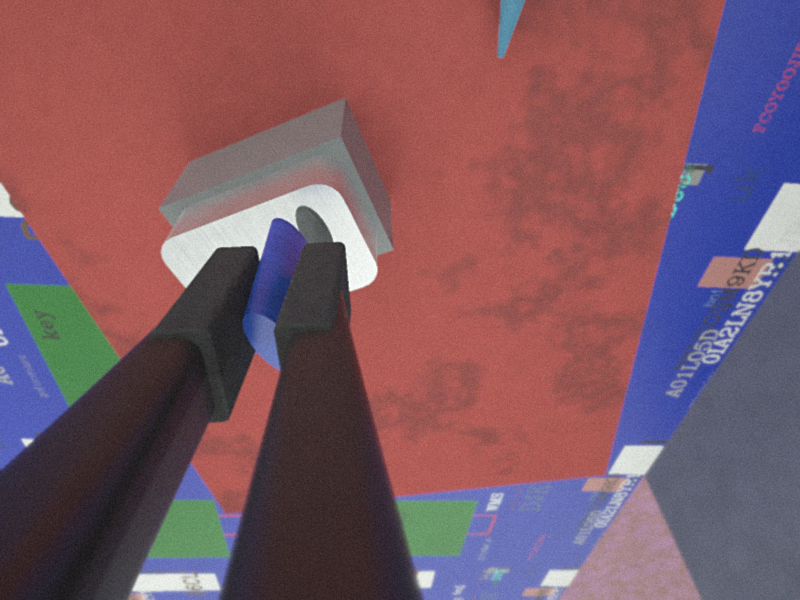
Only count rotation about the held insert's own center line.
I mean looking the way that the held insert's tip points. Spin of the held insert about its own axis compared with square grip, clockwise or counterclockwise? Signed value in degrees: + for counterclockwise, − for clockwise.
21

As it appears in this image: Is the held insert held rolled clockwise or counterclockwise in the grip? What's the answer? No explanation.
counterclockwise
